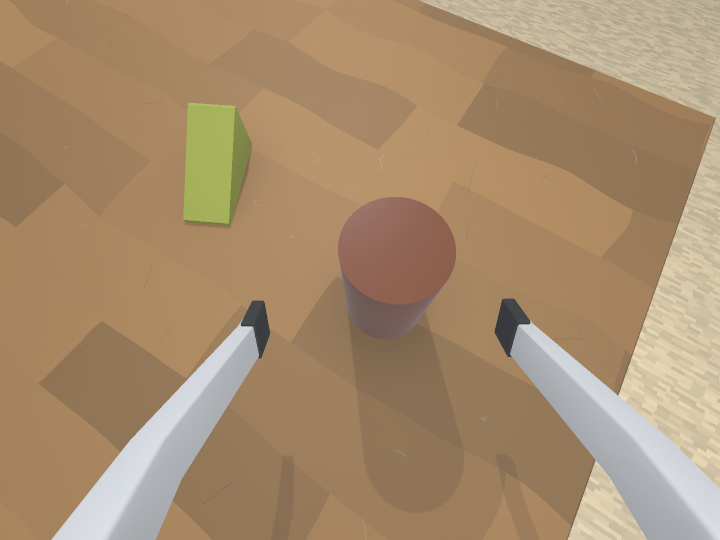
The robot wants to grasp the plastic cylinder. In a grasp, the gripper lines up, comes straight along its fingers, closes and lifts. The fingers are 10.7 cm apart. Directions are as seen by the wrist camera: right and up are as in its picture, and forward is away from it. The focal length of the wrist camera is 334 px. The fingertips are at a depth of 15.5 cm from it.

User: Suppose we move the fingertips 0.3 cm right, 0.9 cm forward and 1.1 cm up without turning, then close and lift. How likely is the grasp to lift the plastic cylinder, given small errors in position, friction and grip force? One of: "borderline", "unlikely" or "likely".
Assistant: likely
